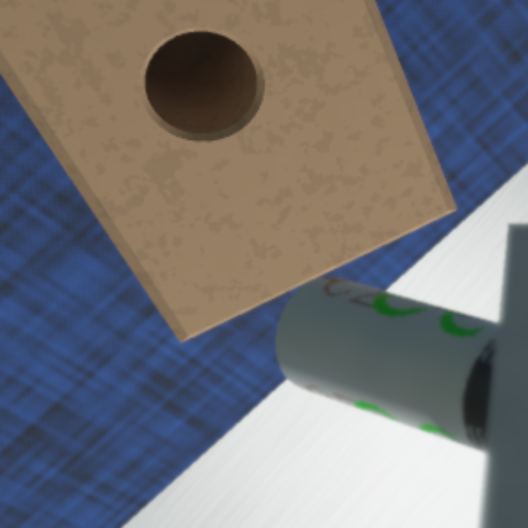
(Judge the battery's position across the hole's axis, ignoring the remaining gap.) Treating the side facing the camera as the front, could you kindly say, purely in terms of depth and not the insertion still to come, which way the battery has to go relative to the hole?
Toward the front
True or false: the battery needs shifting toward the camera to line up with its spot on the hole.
True
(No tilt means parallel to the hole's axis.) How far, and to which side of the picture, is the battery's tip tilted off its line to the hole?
29.1° to the left
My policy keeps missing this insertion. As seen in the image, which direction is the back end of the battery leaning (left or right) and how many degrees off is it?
Right, 29.1 degrees
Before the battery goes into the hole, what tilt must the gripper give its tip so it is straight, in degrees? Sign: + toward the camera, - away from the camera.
+3.3°
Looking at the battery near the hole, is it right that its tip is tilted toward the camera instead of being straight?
No
